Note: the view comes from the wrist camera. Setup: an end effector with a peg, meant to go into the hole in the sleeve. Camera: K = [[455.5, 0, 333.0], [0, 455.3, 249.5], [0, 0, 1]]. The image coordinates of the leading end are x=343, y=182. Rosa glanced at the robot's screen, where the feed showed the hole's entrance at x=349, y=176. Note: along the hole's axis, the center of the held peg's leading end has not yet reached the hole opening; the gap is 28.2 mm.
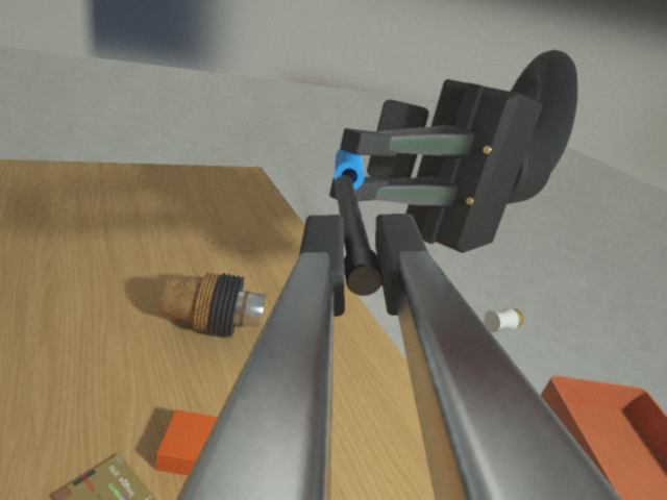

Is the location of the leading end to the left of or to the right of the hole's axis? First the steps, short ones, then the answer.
Leading end at x=343, y=182, hole at x=349, y=176
Gap along the axis ≈ 28.2 mm
Pushed straight in, it lands at x=343, y=165
Its miss has a component of 6.5 px left
Scale that way ≈ 2.31 px/mm
Offset = 6.5 / 2.31 = 2.8 mm
Answer: Left

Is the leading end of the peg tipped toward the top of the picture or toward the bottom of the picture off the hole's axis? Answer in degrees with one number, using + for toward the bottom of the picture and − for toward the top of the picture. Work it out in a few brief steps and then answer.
Leading end at x=343, y=182
50 mm back along its center line: x=355, y=239
If it were straight, that would be at x=344, y=231
The difference has a component of 7.6 px toward the bottom of the picture
At about 3.38 px/mm, that's 7.6 / 3.38 = 2.2 mm
Its tail end leans asin(2.2 / 50) = 3° that way, so its leading end points toward the top of the picture
Answer: -3

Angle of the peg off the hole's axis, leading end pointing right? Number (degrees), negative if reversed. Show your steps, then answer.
Leading end at x=343, y=182
50 mm back along its center line: x=355, y=239
If it were straight, that would be at x=344, y=231
The difference has a component of 11.1 px right
At about 3.64 px/mm, that's 11.1 / 3.64 = 3.0 mm
Its tail end leans asin(3.0 / 50) = 3° that way, so its leading end points left
Answer: -3

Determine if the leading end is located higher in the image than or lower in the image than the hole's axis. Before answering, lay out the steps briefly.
Leading end at x=343, y=182, hole at x=349, y=176
Gap along the axis ≈ 28.2 mm
Pushed straight in, it lands at x=343, y=165
Its miss has a component of 11.1 px toward the top of the picture
Scale that way ≈ 2.28 px/mm
Offset = 11.1 / 2.28 = 4.9 mm
Answer: Higher

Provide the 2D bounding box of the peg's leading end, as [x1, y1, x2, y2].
[336, 176, 350, 189]

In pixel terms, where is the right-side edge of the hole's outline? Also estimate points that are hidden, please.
x=357, y=176

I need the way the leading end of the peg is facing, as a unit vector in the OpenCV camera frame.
[-0.05, -0.44, 0.90]
